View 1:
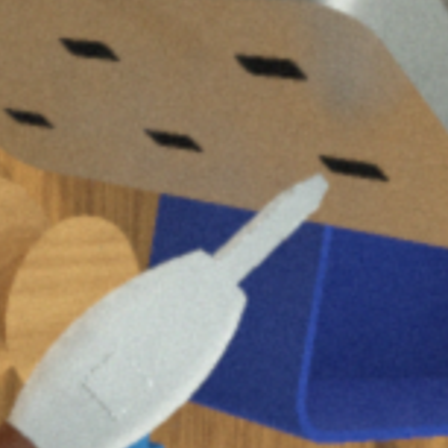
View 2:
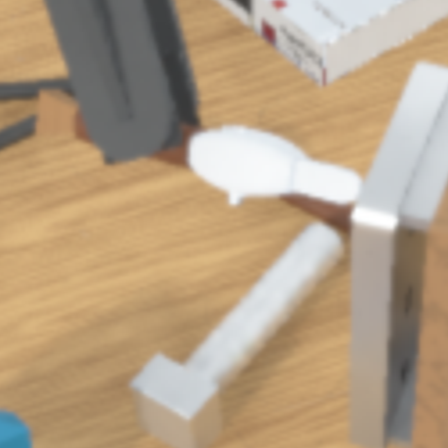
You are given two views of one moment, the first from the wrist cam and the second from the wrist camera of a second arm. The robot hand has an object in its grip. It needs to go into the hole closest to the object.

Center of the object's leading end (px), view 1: (317, 182)
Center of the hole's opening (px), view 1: (352, 168)
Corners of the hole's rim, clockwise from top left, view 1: (314, 154), (376, 163), (391, 182), (330, 173)
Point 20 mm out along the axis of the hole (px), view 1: (267, 337)
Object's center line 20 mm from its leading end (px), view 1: (175, 315)
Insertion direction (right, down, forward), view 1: [0.49, -0.84, 0.23]
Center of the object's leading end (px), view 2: (360, 189)
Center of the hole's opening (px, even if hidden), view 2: (375, 210)
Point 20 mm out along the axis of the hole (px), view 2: (276, 187)
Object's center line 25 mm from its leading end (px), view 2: (255, 163)
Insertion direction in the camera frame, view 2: [0.93, 0.25, -0.28]
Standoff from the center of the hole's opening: 4 mm
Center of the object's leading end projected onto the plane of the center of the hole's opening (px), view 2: (381, 194)
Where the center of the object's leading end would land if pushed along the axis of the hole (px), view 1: (335, 146)
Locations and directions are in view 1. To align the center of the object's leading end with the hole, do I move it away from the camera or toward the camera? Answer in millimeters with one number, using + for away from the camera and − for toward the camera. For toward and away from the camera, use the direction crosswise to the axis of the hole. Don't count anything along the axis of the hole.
3
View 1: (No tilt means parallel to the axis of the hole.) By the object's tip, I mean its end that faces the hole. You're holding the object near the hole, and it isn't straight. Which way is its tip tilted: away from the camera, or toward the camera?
away
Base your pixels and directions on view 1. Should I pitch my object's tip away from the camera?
No.
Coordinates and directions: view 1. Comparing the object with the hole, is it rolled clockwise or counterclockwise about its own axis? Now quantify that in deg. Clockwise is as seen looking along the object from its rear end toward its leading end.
37° counterclockwise
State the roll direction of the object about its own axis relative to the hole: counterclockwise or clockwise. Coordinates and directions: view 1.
Counterclockwise
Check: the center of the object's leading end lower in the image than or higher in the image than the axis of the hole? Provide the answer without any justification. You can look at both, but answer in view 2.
Higher
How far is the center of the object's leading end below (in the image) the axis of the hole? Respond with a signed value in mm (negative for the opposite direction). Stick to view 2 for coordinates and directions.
-3
